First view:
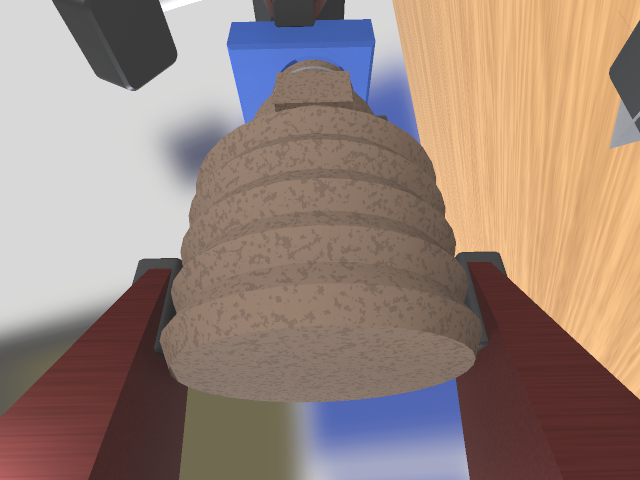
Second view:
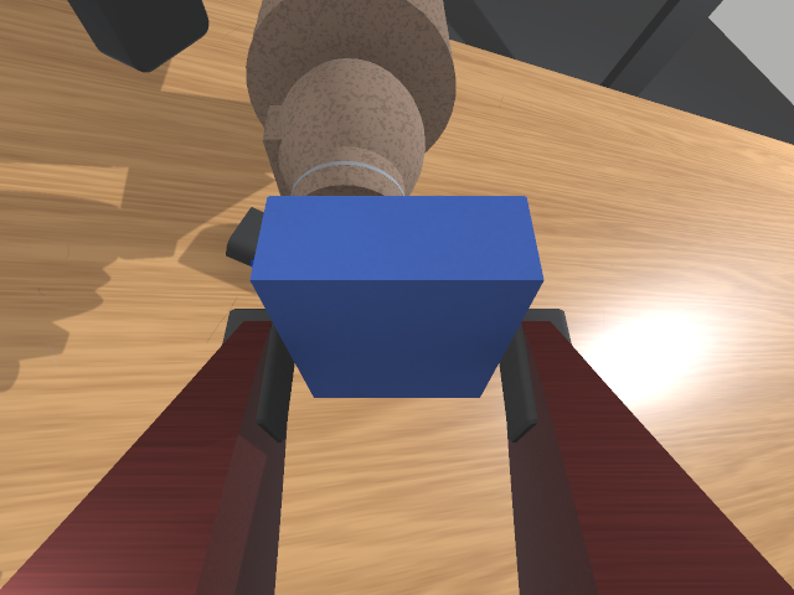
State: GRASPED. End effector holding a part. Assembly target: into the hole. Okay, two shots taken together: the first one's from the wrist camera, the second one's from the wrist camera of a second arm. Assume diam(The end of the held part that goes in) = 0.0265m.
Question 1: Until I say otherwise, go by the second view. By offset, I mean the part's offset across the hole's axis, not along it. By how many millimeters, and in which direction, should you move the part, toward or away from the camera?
0.9 mm toward the camera
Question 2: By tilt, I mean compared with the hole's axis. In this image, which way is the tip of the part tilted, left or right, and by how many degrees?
Right, 2 degrees
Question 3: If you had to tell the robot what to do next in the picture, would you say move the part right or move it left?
I'd say move it right.
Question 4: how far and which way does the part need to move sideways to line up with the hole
9.7 mm right
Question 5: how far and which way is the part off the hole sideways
9.7 mm left
